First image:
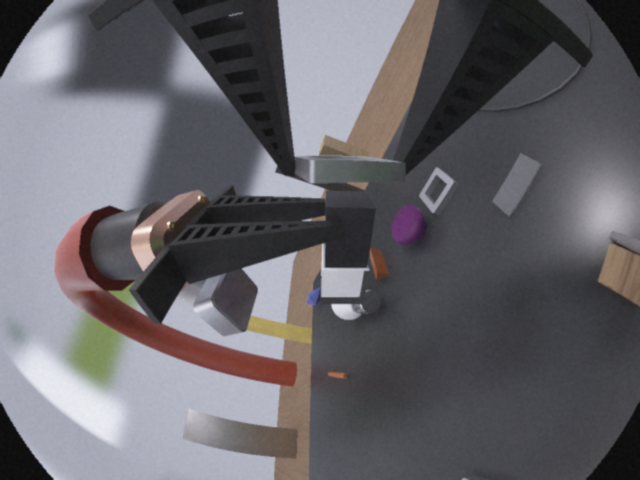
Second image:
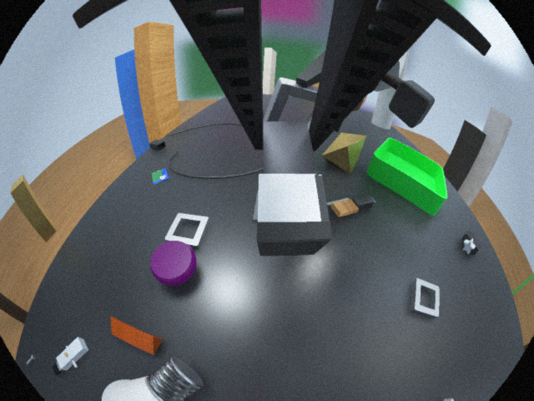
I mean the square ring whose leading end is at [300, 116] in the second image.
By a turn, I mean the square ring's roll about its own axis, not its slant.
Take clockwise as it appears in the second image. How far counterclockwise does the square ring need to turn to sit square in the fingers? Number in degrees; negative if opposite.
17
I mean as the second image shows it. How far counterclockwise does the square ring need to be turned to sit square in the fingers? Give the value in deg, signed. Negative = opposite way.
17
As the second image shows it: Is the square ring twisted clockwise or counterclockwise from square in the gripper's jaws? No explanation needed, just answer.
Clockwise
